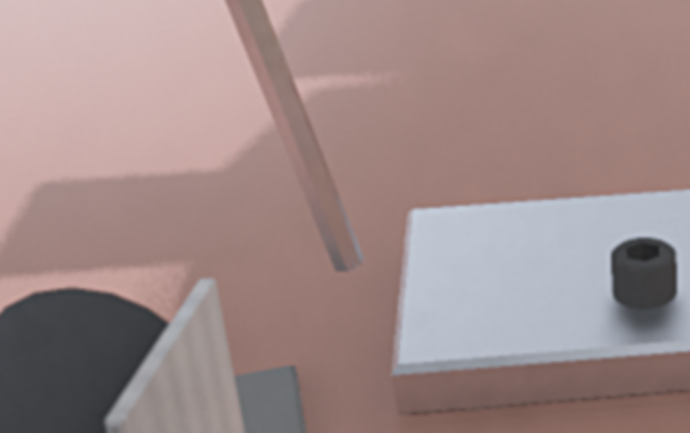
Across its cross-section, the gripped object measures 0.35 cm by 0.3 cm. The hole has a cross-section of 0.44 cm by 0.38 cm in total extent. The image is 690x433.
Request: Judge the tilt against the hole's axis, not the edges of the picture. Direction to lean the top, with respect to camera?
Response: Toward the camera.

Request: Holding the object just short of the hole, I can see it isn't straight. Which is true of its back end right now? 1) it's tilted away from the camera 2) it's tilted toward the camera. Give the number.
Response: 1

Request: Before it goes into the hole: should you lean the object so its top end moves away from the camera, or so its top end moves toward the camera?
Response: toward

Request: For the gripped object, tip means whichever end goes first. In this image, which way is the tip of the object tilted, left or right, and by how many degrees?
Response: Right, 11 degrees

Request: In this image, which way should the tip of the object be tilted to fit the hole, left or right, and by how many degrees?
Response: Left, 11 degrees

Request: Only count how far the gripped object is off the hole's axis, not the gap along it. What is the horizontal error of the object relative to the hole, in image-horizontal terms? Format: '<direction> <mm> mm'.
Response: left 32.1 mm

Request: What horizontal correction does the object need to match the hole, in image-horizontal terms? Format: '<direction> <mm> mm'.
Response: right 32.1 mm
